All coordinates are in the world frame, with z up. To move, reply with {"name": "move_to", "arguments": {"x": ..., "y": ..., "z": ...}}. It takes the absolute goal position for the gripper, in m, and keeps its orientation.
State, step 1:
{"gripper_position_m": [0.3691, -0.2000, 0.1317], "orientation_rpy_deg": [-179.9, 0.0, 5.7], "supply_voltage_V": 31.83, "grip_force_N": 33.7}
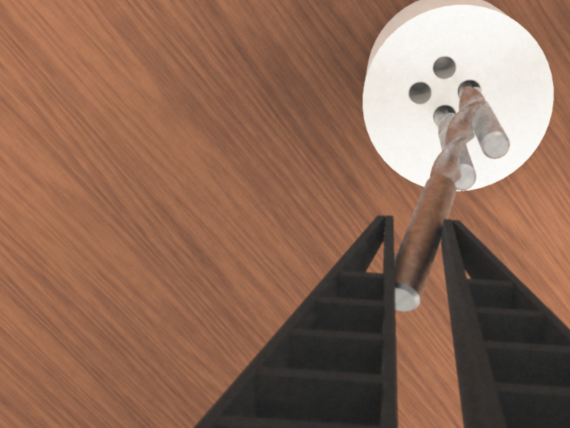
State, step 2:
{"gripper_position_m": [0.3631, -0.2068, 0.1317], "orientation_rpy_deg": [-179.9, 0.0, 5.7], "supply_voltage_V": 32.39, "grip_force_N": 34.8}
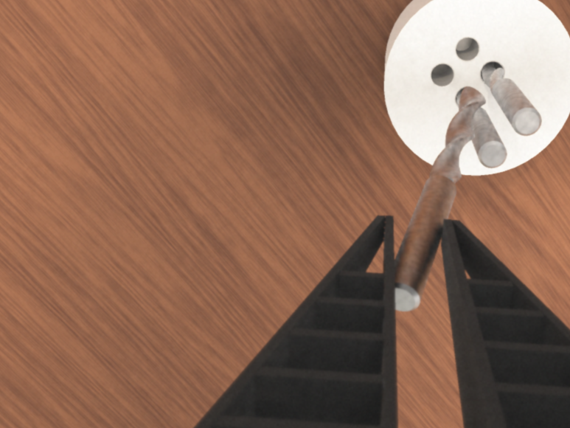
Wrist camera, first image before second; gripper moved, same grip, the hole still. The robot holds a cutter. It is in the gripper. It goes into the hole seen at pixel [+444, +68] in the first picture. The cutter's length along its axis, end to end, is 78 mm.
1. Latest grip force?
34.8 N
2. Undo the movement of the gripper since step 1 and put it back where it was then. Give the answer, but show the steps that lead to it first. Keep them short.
Now at [0.3631, -0.2068, 0.1317]
Move by [0.0060, 0.0068, 0.0000]
x: 0.3631 + 0.0060 = 0.3691
y: -0.2068 + 0.0068 = -0.2000
z: 0.1317 + 0.0000 = 0.1317
=> {"name": "move_to", "arguments": {"x": 0.3691, "y": -0.2000, "z": 0.1317}}
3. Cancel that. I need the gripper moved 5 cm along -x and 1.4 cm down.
{"name": "move_to", "arguments": {"x": 0.3131, "y": -0.2068, "z": 0.1177}}
